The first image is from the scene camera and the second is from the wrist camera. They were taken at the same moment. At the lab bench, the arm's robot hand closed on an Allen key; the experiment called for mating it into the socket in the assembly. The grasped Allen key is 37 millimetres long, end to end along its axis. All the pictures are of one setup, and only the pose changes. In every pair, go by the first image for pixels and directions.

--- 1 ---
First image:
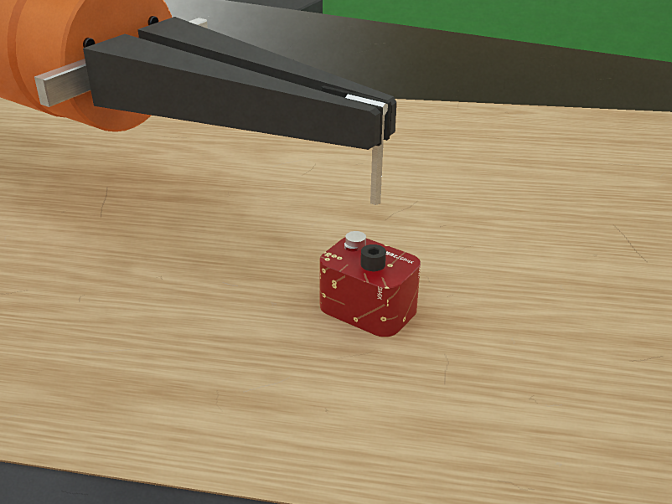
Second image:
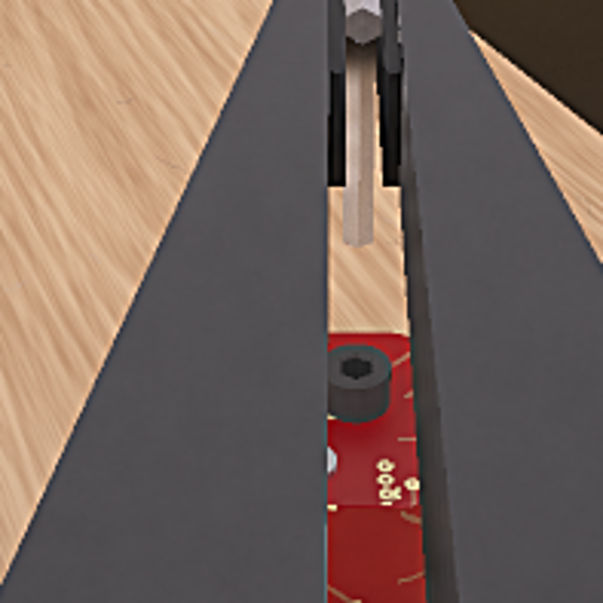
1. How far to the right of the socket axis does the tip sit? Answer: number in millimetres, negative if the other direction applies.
0.0
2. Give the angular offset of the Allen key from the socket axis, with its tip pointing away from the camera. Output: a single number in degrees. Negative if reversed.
0
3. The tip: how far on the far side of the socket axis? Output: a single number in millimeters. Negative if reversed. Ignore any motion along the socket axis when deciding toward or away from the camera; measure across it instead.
0.0
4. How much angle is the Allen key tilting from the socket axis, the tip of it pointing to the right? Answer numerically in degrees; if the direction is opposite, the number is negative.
0
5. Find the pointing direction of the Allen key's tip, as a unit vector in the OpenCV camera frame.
[0.03, 0.83, 0.56]

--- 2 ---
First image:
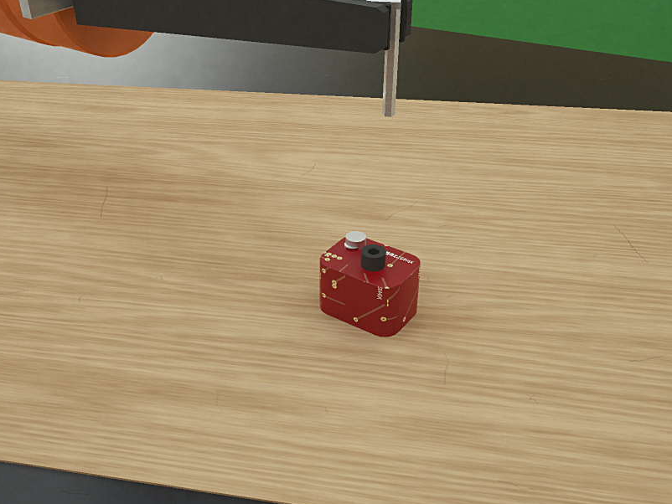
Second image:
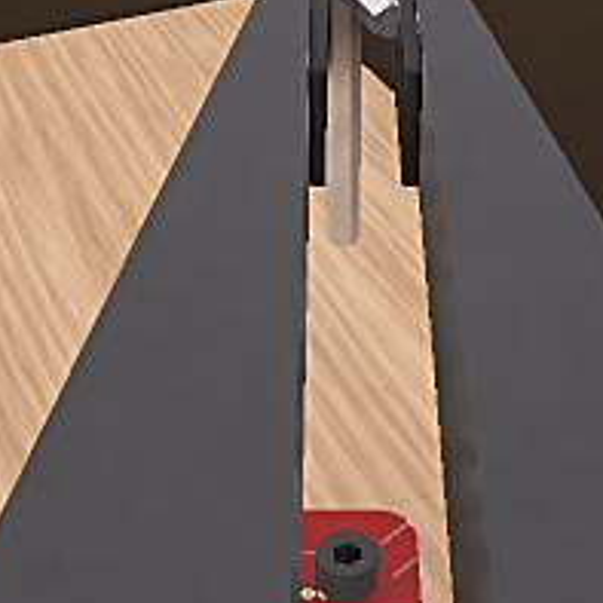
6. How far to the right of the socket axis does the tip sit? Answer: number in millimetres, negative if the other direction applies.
3.0
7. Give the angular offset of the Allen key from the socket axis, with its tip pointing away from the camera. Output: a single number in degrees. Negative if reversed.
0
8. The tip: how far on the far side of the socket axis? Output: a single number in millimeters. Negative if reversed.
-0.8
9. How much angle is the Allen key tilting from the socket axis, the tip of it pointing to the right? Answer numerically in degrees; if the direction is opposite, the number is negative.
0
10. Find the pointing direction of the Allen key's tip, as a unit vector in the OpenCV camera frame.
[0.03, 0.83, 0.56]

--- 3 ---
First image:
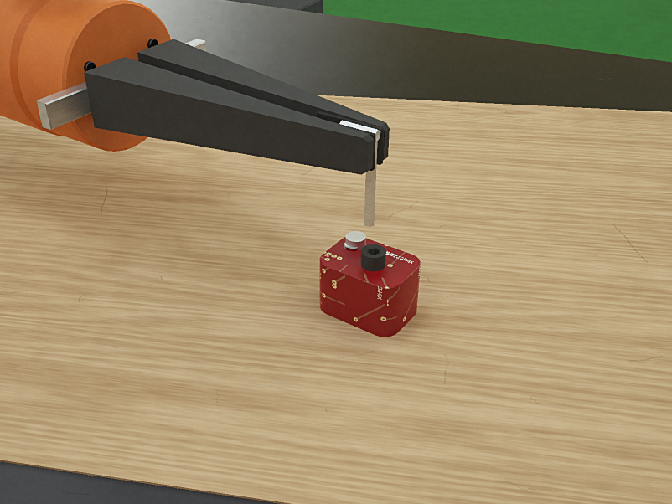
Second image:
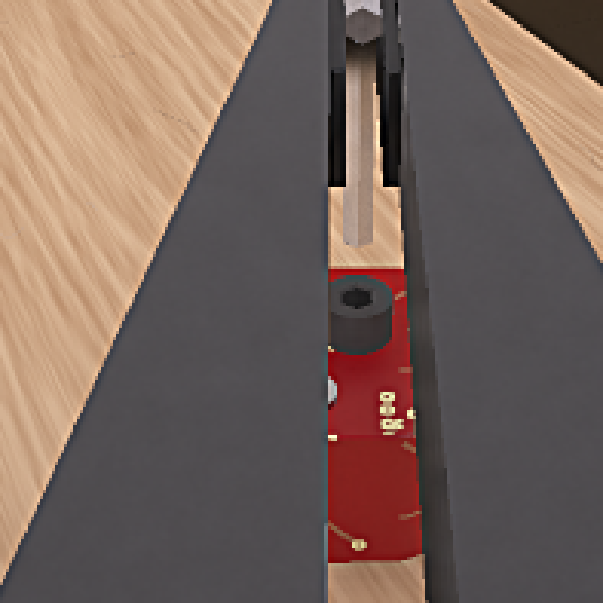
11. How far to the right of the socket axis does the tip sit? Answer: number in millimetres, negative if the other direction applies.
-1.9
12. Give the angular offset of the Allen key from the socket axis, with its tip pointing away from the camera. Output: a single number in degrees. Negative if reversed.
0
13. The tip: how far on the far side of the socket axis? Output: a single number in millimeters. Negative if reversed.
1.2
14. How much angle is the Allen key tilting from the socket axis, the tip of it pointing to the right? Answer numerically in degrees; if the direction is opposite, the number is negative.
0
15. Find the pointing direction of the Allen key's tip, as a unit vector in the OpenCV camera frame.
[0.03, 0.83, 0.56]
